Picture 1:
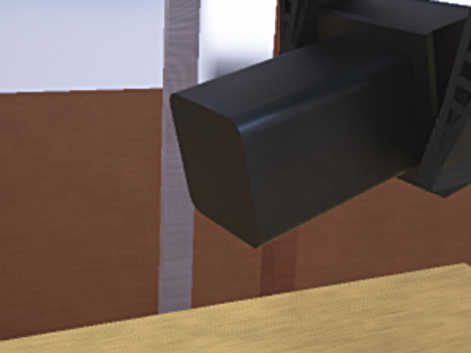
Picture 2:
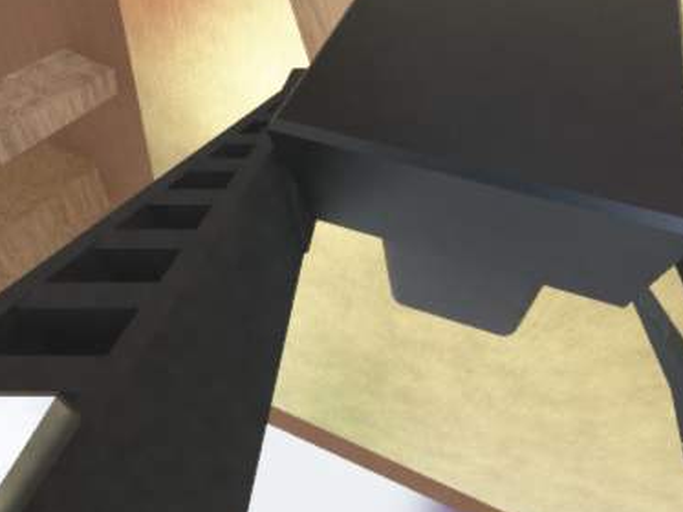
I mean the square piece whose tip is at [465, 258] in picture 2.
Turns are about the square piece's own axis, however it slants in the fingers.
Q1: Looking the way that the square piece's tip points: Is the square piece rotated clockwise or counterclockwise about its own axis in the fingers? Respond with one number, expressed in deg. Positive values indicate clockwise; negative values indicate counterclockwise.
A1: 16.9
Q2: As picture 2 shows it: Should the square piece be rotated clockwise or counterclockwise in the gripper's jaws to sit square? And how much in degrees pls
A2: 16.9 deg counterclockwise
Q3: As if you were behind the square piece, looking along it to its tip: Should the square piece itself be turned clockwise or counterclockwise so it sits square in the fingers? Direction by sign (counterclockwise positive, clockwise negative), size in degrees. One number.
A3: 16.9
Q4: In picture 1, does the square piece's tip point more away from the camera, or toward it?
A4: toward
